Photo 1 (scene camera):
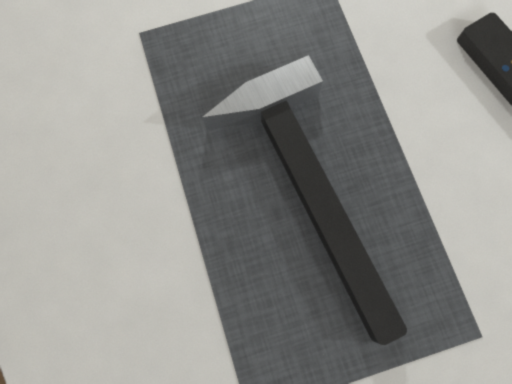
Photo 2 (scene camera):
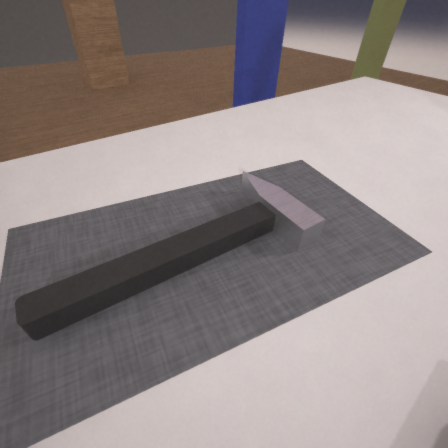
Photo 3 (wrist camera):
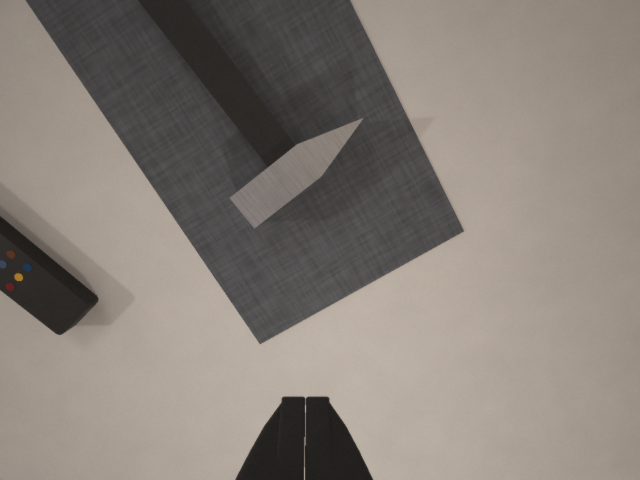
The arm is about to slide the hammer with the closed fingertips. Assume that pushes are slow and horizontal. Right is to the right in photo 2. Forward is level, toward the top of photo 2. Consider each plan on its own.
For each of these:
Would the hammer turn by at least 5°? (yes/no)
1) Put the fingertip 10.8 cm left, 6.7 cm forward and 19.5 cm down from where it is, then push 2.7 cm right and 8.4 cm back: yes
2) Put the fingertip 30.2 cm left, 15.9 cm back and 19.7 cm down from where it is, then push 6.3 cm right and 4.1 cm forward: no
